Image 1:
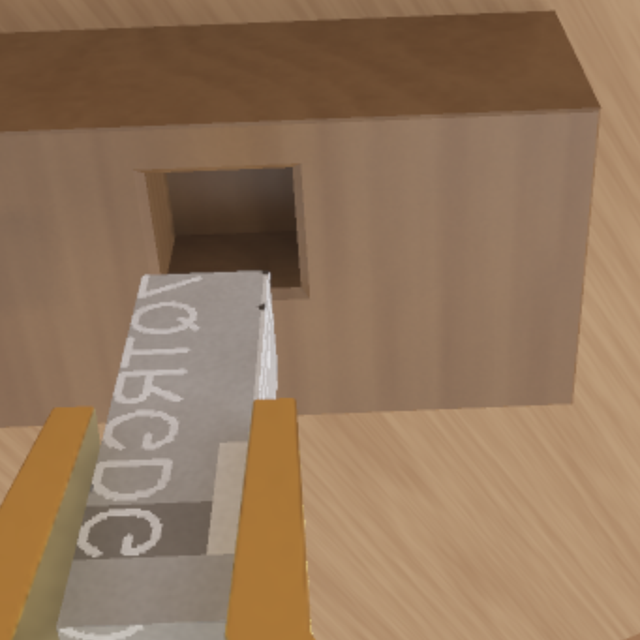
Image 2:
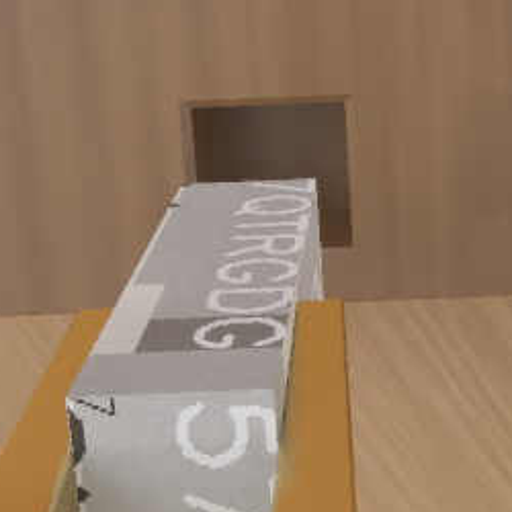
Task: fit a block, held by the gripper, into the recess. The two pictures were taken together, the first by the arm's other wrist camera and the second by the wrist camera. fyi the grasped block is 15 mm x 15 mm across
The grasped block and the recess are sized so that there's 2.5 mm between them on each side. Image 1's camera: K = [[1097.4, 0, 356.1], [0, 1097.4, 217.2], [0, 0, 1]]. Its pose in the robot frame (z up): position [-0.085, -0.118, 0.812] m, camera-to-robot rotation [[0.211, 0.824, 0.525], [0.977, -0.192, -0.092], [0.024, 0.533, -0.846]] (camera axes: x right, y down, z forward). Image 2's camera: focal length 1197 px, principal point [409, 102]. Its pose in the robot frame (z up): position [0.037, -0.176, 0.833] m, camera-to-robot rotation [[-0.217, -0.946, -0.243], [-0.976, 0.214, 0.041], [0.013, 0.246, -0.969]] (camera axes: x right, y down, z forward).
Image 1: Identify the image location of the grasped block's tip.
[212, 322]

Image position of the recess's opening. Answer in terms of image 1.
[224, 237]

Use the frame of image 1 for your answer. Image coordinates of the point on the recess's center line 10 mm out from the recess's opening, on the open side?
[219, 278]

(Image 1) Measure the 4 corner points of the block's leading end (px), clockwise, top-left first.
[142, 275], [268, 270], [277, 367], [158, 372]

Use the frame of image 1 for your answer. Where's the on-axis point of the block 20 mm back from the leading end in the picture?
[195, 437]

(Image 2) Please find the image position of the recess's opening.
[271, 181]

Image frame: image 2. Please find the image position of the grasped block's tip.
[253, 244]

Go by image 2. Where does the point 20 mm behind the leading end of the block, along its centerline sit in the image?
[230, 318]

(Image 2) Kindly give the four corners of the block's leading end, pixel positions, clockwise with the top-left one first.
[182, 184], [316, 178], [323, 302], [193, 308]

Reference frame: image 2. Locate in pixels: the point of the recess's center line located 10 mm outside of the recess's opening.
[263, 206]

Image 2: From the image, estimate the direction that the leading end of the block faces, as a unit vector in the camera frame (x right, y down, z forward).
[-0.01, -0.25, 0.97]

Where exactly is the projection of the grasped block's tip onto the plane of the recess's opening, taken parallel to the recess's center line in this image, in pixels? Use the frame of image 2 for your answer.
[271, 187]

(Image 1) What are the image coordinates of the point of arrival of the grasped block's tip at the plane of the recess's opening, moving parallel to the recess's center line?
[224, 232]
